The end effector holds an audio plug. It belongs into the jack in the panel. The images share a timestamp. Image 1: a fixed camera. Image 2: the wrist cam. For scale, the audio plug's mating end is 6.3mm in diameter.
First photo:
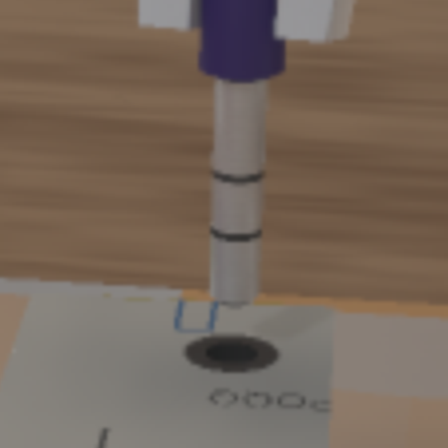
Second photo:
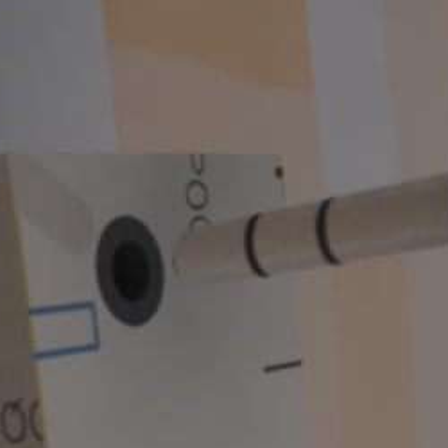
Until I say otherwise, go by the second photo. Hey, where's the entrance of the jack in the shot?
[130, 271]
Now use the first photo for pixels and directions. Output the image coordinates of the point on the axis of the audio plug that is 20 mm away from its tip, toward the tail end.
[239, 147]
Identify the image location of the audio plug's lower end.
[233, 300]
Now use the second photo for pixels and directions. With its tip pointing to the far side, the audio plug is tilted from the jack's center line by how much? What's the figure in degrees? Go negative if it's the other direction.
-1
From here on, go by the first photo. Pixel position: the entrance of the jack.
[231, 353]
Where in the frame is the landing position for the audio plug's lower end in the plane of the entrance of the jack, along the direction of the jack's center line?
[232, 352]
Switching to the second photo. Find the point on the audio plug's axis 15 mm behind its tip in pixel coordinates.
[318, 234]
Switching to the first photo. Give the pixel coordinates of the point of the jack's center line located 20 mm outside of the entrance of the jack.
[237, 203]
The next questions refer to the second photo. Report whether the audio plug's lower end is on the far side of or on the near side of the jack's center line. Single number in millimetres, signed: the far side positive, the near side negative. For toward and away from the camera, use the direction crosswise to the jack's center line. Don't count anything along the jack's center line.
-0.2
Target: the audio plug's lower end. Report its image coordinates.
[184, 260]
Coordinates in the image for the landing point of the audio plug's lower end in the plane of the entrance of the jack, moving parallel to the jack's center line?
[129, 271]
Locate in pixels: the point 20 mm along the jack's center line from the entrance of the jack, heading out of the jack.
[297, 238]
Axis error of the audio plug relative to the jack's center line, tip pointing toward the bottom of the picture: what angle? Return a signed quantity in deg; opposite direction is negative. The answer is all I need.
0
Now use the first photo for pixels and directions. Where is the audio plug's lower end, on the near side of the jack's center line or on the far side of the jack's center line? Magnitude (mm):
0.2 mm to the far side
